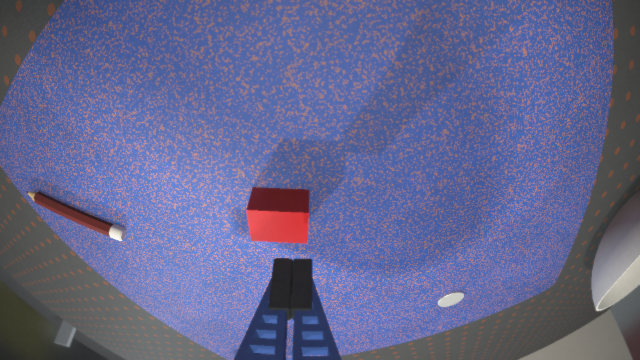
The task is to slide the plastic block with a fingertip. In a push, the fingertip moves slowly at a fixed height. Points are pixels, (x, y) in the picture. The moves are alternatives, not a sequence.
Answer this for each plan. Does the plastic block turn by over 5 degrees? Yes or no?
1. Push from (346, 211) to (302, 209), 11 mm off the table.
Yes
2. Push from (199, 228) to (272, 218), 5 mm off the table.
Yes
